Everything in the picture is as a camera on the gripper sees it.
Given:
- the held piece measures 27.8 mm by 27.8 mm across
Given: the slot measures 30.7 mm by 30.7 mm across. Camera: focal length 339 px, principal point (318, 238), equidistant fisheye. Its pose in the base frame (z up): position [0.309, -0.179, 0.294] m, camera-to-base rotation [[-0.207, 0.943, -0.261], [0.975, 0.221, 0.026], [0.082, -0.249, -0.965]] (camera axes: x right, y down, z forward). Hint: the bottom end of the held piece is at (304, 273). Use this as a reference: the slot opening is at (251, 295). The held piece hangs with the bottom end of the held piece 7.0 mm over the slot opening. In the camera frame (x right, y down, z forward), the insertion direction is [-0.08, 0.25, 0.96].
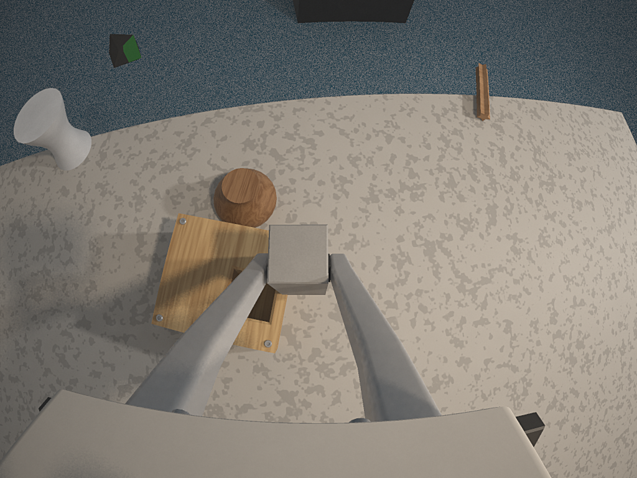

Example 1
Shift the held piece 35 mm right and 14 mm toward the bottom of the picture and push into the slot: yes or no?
No. That move goes the wrong way. Tilt the held piece's back end 5° right, pivoting on its leading end. Roll it 10° clockwise, as seen from its back end. Move the held piece 35 mm left and 14 mm toward the bottom of the picture. Then slide it straight in.
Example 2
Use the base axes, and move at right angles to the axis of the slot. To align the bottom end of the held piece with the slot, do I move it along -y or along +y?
-y
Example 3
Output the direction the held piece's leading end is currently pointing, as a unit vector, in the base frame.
[-0.03, 0.08, -1.00]
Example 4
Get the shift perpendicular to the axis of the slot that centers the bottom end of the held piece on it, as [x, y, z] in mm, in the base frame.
[21.1, -31.4, 0.0]
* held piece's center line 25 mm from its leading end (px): (302, 267)
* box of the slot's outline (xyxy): [224, 268, 277, 322]
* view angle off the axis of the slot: 8°
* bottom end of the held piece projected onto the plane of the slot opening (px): (303, 275)
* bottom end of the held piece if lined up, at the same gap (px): (249, 294)
